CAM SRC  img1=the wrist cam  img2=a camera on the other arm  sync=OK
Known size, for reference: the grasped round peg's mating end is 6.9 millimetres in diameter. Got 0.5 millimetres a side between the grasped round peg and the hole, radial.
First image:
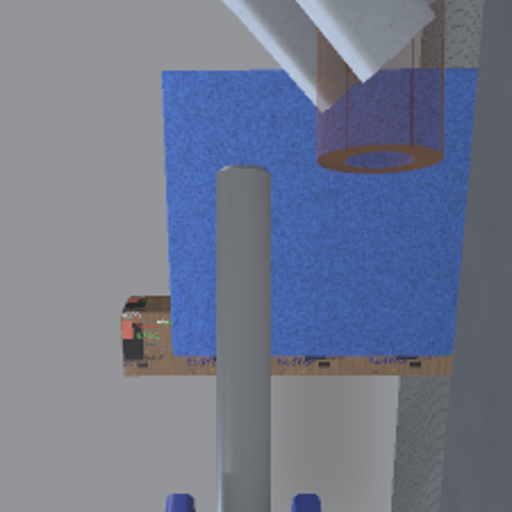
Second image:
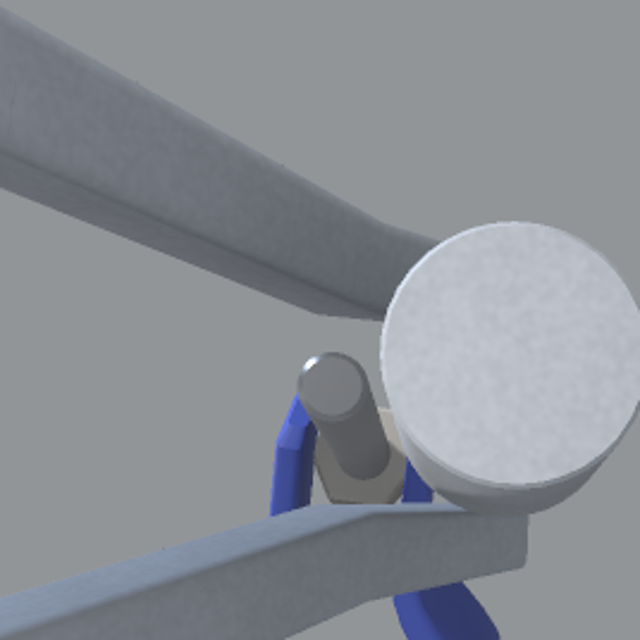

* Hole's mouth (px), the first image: [379, 160]
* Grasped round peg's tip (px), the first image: [243, 170]
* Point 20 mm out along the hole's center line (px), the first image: [378, 323]
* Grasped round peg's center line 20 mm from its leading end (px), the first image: [243, 328]
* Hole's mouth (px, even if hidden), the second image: [499, 438]
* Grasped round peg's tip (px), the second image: [332, 386]
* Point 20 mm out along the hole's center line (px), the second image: [495, 459]
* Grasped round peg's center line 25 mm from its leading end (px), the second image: [348, 421]
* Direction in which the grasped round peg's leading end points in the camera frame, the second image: [0.09, -0.07, -0.99]
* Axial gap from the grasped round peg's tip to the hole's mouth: 0.6 mm
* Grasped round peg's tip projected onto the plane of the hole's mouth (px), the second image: [331, 385]
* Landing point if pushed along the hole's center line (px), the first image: [243, 164]
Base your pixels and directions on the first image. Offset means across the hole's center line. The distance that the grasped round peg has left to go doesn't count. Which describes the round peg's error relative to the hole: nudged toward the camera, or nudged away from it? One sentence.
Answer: It's nudged away from the camera.
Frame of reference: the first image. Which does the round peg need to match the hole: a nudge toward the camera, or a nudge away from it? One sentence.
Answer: It needs a nudge toward the camera.
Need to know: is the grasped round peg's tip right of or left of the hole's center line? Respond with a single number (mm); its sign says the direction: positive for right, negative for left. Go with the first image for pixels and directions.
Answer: -16.9
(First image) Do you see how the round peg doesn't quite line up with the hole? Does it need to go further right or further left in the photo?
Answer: It needs to go further right.
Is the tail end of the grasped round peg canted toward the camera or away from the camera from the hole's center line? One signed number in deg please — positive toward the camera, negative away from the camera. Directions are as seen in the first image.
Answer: 1
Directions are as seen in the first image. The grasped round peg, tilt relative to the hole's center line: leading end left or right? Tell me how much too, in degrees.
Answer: 0°
